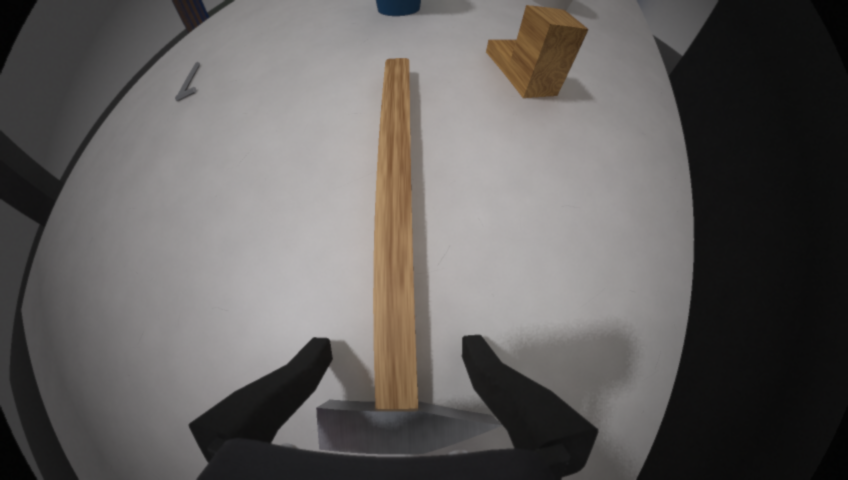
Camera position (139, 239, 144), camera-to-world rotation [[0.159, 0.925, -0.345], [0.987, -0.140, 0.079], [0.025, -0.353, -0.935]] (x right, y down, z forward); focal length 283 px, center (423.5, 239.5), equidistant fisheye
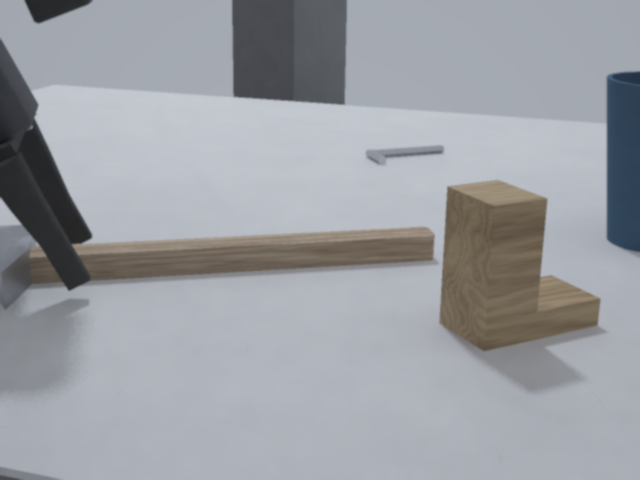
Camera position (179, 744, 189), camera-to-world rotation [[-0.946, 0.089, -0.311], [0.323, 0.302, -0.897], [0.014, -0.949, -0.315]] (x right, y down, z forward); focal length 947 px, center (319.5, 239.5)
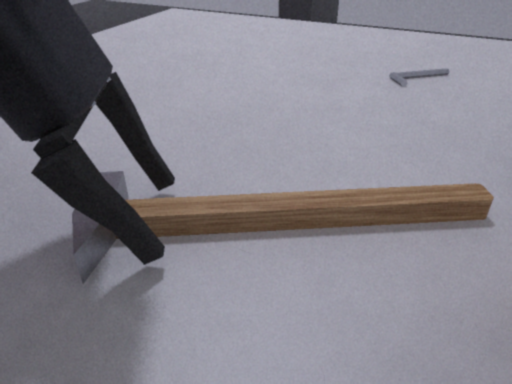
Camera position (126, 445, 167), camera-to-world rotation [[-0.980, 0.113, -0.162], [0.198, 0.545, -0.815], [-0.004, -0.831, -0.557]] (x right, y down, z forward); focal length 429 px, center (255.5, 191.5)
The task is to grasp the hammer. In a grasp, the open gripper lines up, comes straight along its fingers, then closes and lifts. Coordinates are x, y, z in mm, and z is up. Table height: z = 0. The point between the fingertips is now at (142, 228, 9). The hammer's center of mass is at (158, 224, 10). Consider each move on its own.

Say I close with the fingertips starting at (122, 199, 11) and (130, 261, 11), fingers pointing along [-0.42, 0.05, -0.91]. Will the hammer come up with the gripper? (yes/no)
yes

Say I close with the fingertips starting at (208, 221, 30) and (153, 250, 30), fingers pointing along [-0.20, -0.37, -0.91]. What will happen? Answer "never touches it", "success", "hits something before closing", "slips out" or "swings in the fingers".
never touches it

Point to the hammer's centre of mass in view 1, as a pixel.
(391, 386)
